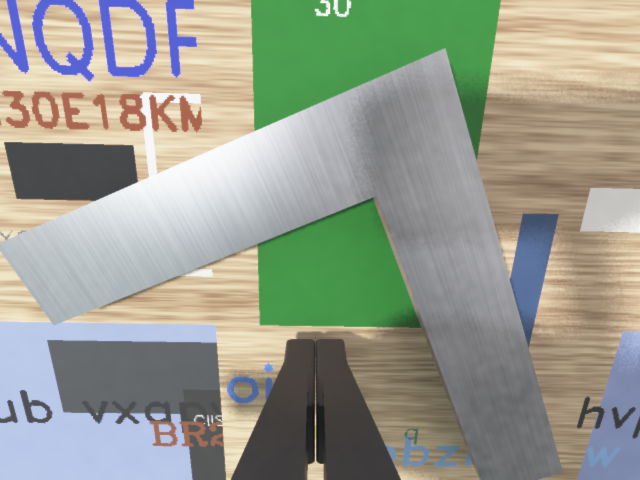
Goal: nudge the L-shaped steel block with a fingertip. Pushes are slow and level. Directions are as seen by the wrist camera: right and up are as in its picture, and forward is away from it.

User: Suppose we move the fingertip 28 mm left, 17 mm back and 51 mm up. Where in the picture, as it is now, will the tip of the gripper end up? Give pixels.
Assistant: (191, 165)

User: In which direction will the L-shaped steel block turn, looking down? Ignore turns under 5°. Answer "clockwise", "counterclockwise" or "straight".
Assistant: clockwise

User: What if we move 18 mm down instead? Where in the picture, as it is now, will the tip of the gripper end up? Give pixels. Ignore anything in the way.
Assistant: (313, 430)

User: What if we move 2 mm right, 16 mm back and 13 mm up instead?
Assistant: (324, 332)

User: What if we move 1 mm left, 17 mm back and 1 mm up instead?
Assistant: (309, 384)
